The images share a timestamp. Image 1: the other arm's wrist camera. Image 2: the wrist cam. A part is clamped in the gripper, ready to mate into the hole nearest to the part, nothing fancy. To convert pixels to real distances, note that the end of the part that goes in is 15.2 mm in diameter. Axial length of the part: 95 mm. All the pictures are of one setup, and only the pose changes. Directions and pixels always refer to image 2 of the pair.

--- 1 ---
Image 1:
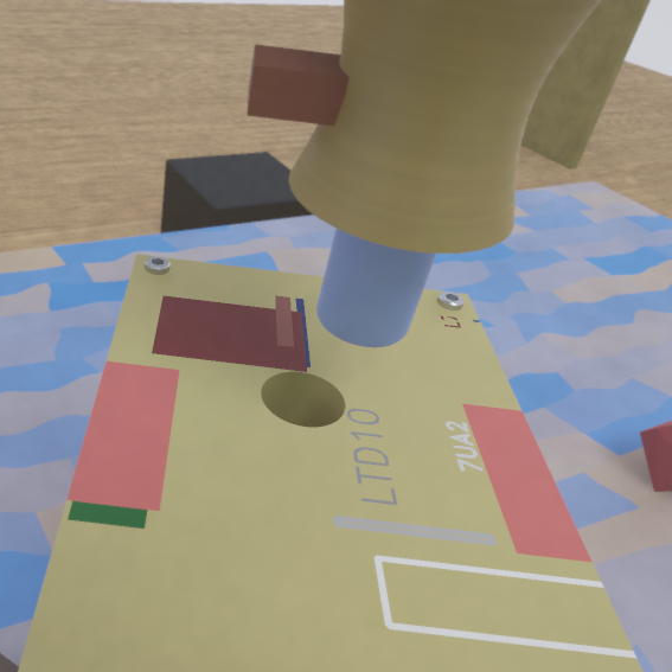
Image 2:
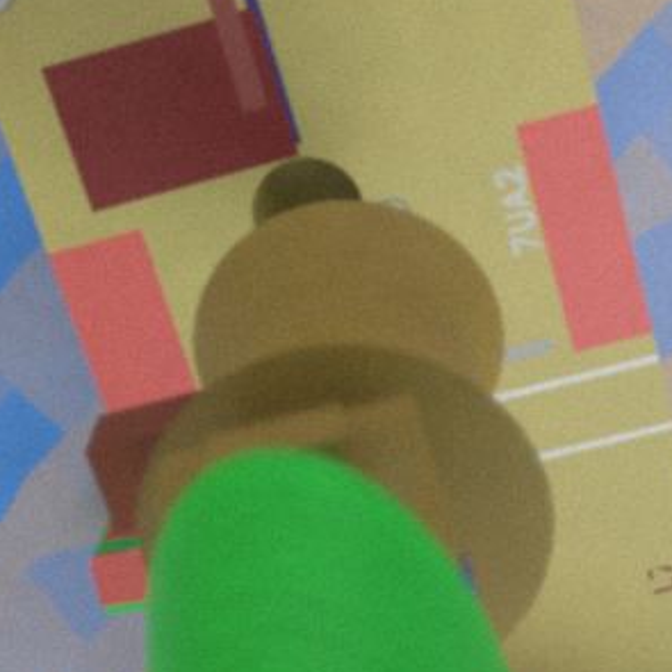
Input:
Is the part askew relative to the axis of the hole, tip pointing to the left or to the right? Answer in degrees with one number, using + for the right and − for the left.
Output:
-1.0
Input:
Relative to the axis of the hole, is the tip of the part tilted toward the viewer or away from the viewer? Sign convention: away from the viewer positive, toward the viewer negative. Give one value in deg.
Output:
-2.8
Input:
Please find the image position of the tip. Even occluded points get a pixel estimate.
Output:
(349, 262)
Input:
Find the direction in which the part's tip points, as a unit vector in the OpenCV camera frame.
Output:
[0.02, -0.30, 0.95]

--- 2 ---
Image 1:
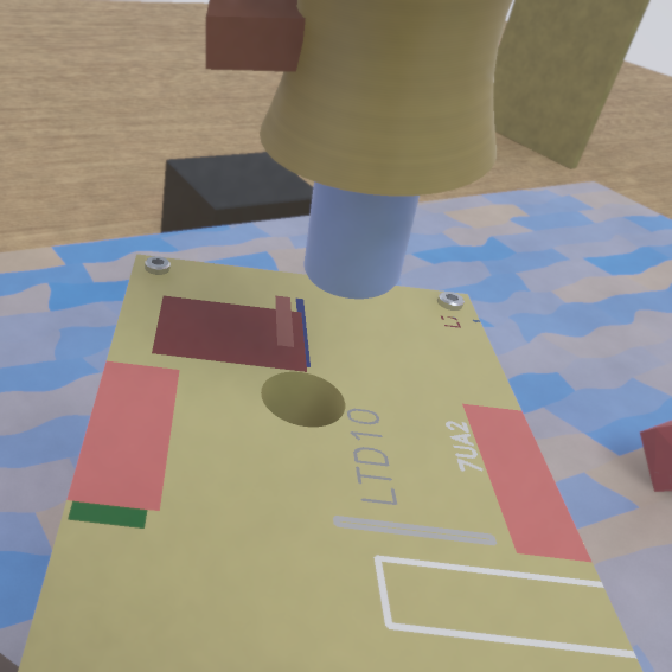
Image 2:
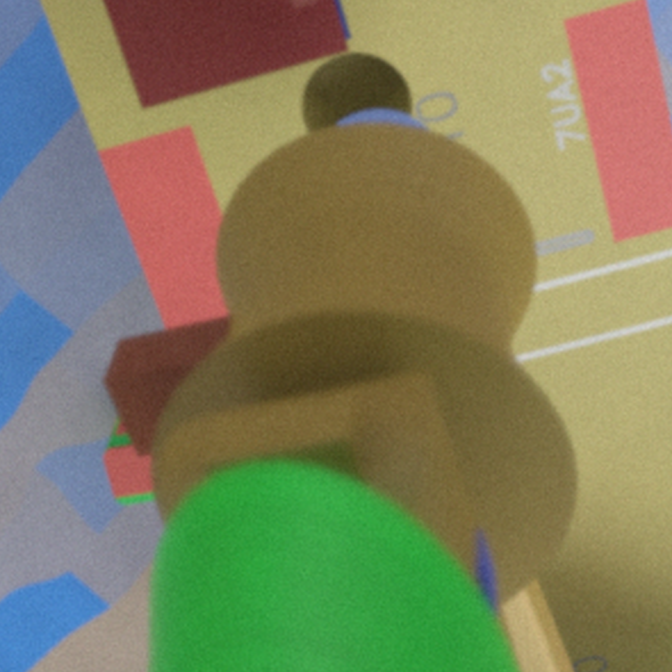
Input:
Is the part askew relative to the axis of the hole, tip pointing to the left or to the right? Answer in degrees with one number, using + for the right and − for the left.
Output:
3.9
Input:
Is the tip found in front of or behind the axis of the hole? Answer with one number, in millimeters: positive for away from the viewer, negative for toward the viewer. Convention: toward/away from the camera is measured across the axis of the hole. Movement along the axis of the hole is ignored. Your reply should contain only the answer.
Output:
-1
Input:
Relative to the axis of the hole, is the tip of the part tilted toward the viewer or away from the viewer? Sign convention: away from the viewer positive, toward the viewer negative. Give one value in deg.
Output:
-6.9
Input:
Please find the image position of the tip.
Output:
(381, 166)
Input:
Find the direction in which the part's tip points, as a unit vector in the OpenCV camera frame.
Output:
[0.06, -0.45, 0.89]

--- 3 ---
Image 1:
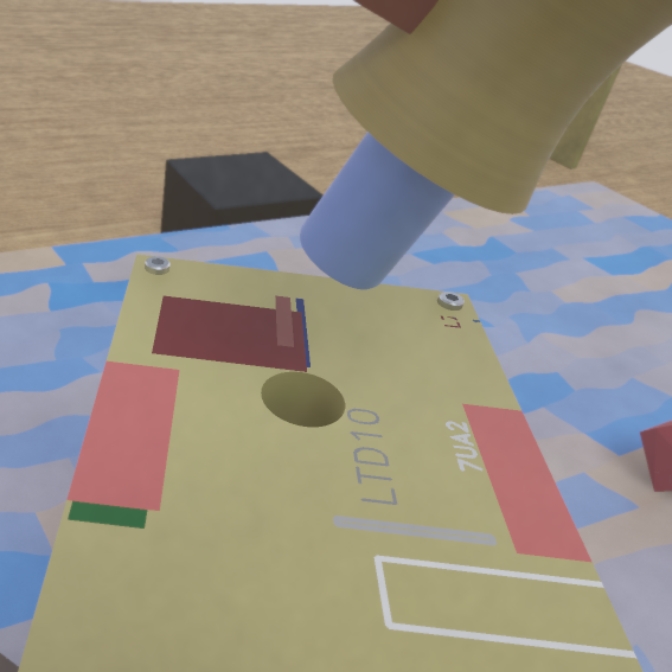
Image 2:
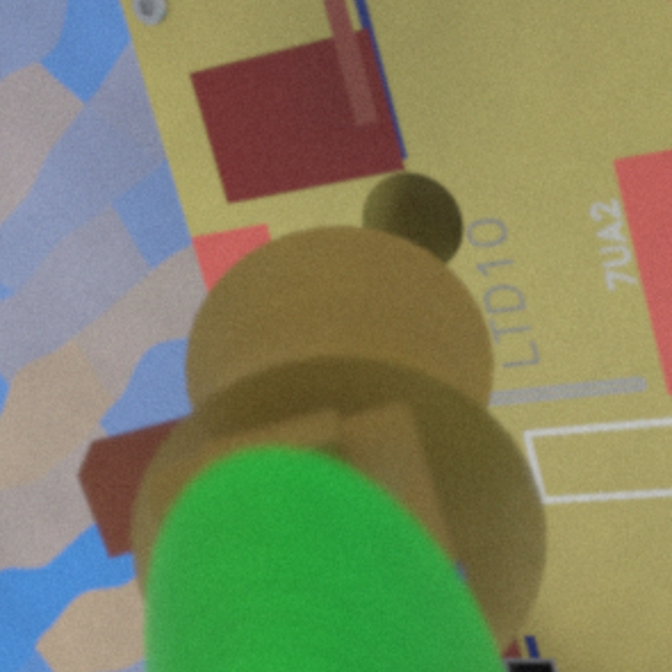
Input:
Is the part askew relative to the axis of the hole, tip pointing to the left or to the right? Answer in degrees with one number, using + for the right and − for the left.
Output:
-21.3
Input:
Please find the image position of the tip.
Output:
(339, 294)
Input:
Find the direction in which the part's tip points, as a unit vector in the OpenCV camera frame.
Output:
[0.00, -0.26, 0.97]

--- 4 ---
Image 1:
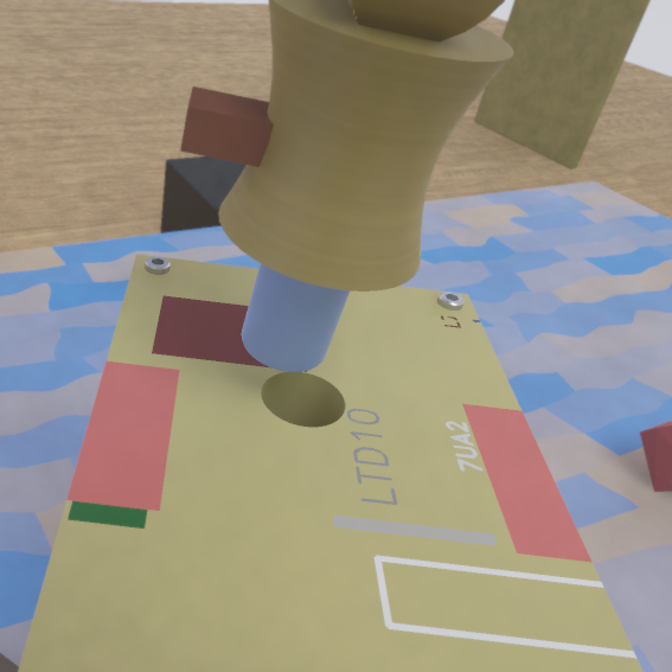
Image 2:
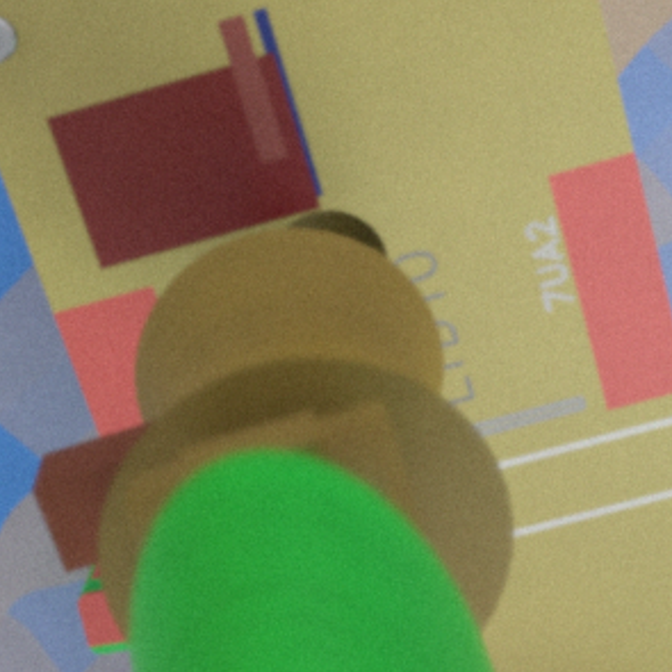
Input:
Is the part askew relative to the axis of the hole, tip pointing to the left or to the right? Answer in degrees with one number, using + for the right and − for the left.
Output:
-4.9
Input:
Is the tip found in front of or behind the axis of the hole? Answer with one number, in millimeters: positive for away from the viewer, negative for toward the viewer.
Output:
1
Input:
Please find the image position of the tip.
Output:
(282, 297)
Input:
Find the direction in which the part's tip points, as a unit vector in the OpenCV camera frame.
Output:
[-0.09, -0.25, 0.96]
